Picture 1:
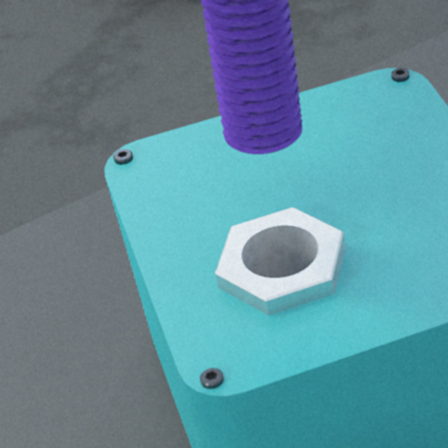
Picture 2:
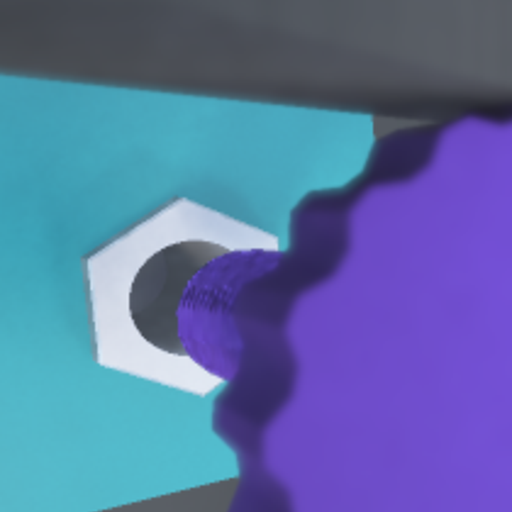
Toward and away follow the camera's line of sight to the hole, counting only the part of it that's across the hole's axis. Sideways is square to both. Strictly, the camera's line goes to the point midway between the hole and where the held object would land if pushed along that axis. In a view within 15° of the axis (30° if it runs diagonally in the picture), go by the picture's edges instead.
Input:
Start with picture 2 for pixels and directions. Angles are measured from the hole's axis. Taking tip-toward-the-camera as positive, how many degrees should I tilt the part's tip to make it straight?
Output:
3 degrees

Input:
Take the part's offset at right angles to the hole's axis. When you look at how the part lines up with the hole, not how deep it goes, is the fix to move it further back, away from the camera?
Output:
Yes

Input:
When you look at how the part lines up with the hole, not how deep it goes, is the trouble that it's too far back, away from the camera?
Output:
No

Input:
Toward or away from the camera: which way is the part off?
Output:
Toward the camera
